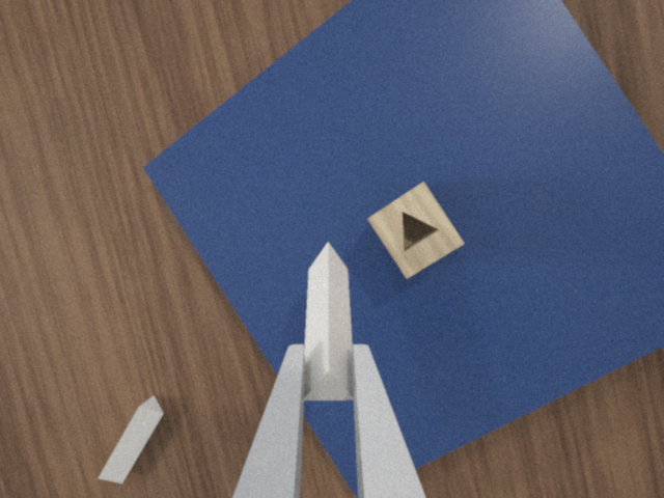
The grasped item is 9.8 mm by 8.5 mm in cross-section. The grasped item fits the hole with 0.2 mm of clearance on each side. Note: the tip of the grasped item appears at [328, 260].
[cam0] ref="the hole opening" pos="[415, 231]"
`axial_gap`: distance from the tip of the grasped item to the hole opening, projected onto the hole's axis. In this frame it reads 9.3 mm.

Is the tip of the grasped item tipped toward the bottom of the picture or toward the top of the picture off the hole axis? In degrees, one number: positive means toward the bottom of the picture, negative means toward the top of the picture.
-30
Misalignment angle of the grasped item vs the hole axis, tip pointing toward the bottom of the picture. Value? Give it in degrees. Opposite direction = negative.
-30
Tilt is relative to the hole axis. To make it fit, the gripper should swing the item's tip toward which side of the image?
Right
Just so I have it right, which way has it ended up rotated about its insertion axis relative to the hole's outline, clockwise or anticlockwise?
Clockwise
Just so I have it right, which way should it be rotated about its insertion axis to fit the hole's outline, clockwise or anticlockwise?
Anticlockwise
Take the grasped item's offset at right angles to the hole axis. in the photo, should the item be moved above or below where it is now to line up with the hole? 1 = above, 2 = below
1
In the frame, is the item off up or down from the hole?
down
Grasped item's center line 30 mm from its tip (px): [328, 354]
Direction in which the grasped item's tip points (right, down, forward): [-0.01, -0.59, 0.81]
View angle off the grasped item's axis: 38°
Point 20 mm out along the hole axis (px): [414, 237]
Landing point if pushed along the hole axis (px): [335, 255]
